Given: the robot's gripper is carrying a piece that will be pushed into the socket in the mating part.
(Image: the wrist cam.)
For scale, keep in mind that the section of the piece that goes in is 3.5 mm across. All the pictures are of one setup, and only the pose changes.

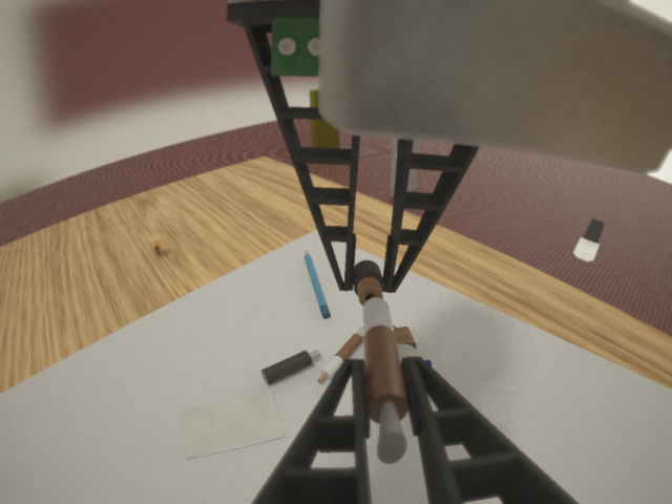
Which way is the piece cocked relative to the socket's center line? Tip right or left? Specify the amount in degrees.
Right, 2°
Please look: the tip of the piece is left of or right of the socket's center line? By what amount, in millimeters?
Right, 1.2 mm
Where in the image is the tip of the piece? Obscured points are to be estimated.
[374, 298]
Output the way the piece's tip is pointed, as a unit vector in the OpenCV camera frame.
[0.04, -0.33, 0.94]

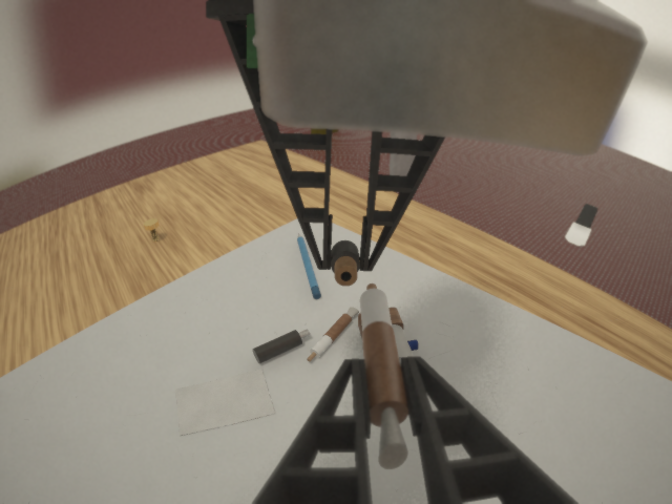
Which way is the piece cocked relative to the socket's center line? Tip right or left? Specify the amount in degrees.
Right, 1°
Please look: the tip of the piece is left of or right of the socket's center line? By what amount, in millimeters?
Right, 8.5 mm
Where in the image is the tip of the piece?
[371, 287]
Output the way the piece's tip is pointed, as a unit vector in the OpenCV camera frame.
[0.01, -0.43, 0.90]

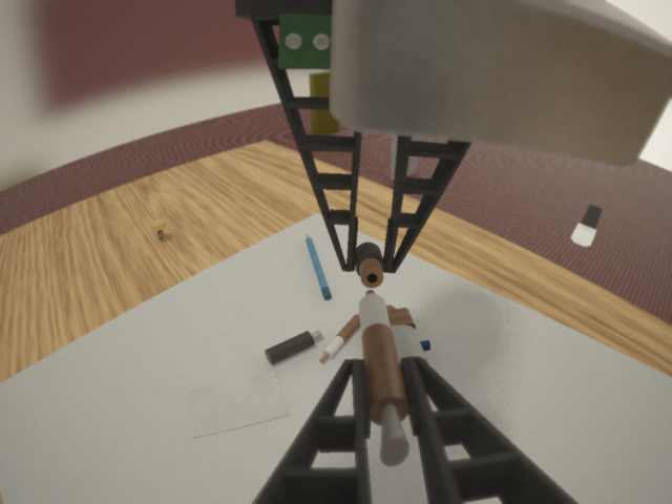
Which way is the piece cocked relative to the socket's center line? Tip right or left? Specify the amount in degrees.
0°
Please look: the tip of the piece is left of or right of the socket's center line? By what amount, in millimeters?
Left, 1.7 mm
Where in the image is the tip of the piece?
[370, 293]
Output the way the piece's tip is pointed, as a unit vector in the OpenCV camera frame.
[0.00, -0.38, 0.93]

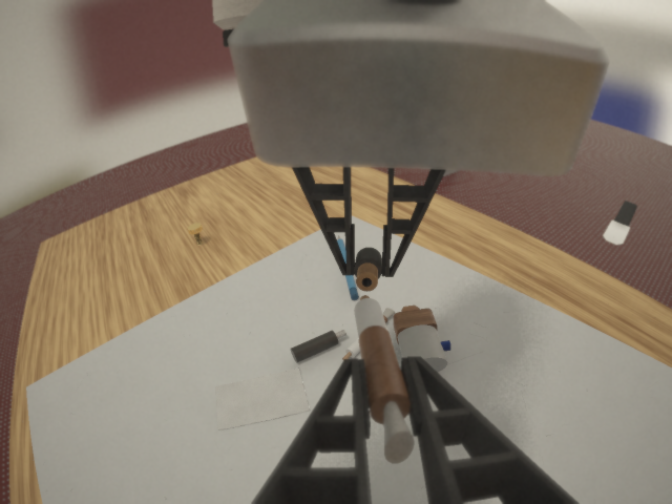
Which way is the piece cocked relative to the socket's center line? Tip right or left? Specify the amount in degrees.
Left, 8°
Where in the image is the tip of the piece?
[364, 299]
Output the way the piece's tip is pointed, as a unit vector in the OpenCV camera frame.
[-0.03, -0.33, 0.94]

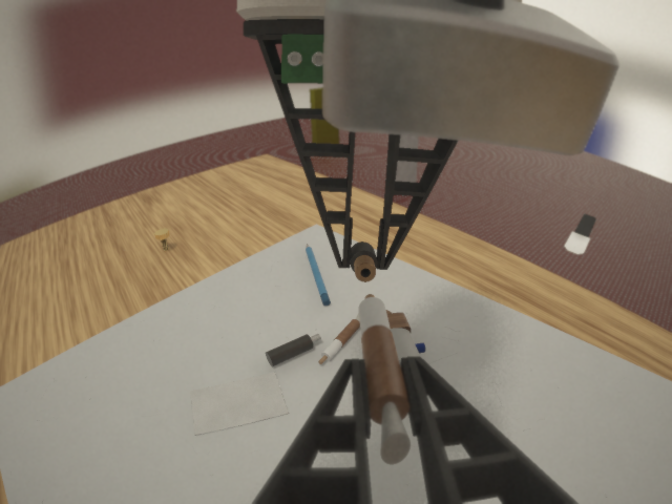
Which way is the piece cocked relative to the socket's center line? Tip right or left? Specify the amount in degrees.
0°
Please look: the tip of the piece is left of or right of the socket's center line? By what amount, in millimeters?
Left, 0.1 mm
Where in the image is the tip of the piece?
[369, 298]
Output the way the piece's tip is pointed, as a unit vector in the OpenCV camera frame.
[0.00, -0.34, 0.94]

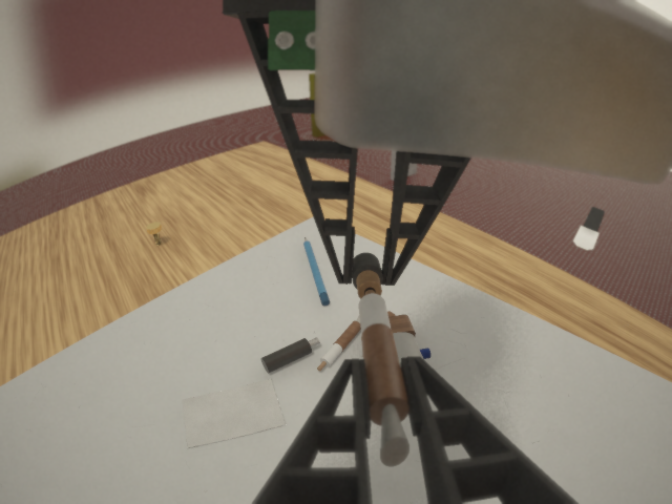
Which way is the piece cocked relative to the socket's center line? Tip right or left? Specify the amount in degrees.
0°
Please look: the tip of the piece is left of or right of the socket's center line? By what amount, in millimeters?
0.0 mm
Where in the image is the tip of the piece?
[370, 293]
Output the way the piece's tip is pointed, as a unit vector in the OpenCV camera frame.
[0.00, -0.38, 0.93]

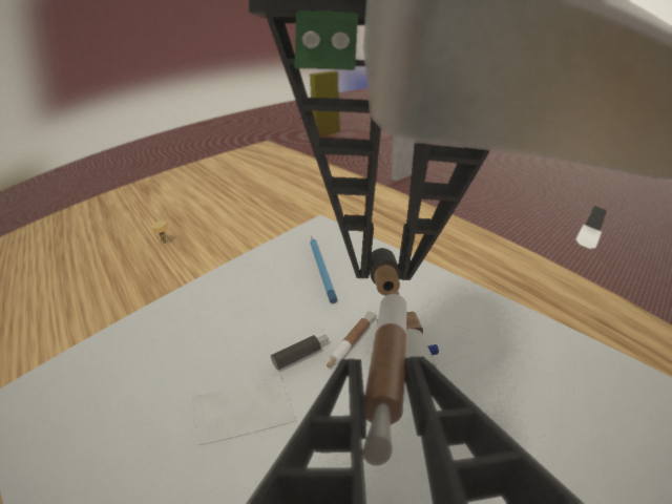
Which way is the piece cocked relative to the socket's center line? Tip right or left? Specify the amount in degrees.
Right, 10°
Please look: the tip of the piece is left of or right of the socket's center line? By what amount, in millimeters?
Right, 1.3 mm
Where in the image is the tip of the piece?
[394, 294]
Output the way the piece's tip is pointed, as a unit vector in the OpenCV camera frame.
[0.18, -0.37, 0.91]

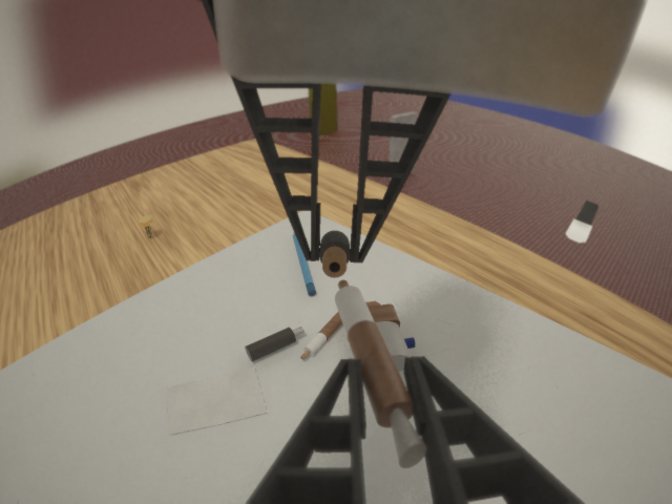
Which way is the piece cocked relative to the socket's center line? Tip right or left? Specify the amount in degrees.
Left, 12°
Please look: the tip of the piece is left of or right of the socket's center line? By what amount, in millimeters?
Right, 2.7 mm
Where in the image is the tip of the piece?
[342, 284]
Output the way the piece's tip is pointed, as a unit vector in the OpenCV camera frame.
[-0.20, -0.47, 0.86]
